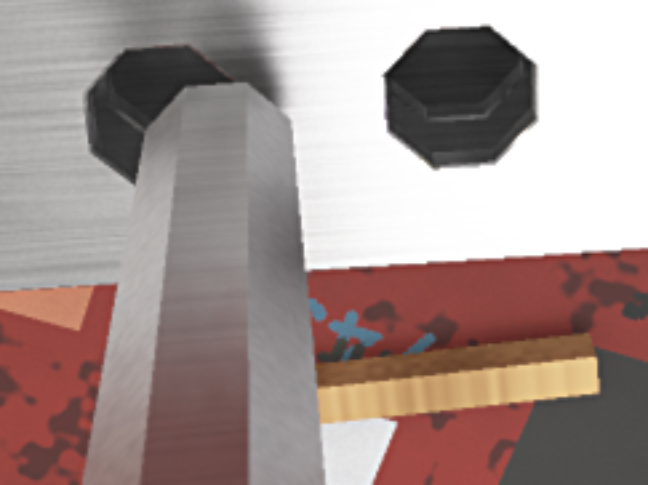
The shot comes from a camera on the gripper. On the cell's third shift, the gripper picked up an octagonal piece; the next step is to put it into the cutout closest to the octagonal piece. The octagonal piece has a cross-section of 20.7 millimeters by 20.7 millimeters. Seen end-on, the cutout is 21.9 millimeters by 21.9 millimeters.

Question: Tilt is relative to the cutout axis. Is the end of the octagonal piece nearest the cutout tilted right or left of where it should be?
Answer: left
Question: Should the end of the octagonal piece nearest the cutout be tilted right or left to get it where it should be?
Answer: right
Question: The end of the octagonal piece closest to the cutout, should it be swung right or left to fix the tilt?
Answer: It should be swung right.
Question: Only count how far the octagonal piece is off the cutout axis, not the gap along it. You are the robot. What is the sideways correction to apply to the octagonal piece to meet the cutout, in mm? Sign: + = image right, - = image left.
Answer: -9.0 mm
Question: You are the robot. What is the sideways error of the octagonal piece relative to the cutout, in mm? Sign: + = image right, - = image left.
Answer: +9.0 mm
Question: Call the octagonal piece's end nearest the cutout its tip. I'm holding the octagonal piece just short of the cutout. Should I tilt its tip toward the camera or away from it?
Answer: Toward the camera.
